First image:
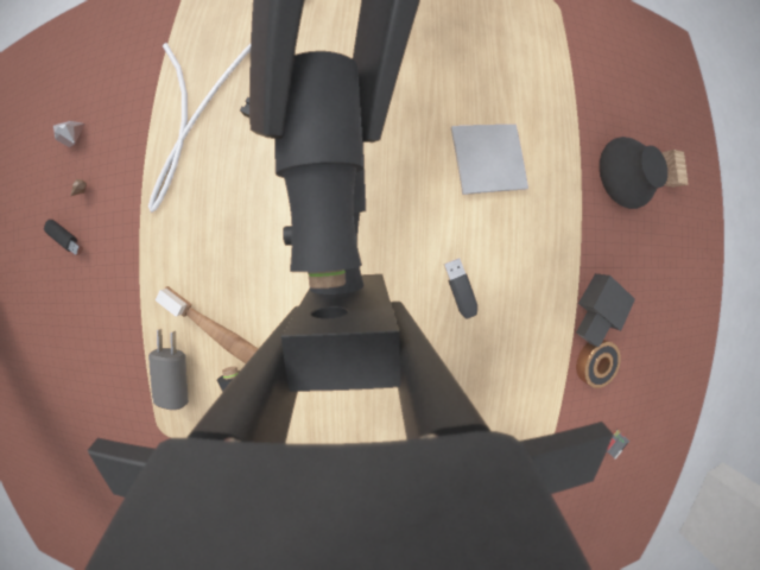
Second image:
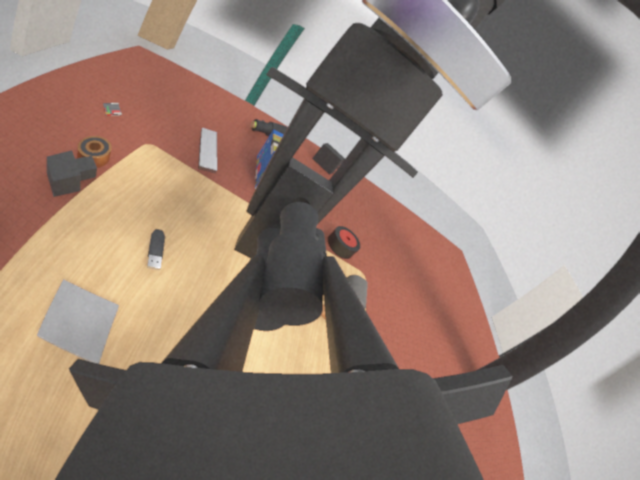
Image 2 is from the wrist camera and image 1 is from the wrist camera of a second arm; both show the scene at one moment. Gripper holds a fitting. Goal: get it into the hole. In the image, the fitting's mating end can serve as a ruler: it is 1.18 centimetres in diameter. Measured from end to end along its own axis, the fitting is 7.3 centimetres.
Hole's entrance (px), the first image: (329, 312)
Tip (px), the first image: (327, 285)
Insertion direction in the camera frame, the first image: [0.04, 0.97, 0.24]
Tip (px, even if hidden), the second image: (299, 213)
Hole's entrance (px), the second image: (300, 206)
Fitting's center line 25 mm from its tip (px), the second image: (297, 238)
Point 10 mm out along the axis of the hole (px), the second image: (299, 213)
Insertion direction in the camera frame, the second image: [-0.03, -0.57, 0.82]
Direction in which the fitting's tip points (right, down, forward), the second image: [0.00, -0.64, 0.77]
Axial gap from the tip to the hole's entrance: 9.1 mm
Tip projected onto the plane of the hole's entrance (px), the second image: (300, 206)
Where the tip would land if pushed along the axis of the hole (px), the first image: (329, 312)
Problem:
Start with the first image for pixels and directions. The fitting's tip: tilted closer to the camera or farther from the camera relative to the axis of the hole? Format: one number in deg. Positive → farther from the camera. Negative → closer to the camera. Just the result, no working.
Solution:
-5
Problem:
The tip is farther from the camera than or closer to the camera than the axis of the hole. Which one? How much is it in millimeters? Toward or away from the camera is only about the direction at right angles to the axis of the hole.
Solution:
0.0 mm
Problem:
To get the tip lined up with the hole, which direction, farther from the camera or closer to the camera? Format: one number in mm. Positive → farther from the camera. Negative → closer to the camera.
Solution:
0.0
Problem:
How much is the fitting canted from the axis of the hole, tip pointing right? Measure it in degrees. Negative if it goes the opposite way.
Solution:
1
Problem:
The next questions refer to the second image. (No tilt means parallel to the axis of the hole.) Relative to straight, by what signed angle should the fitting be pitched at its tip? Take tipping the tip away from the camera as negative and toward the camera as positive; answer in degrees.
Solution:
-5°
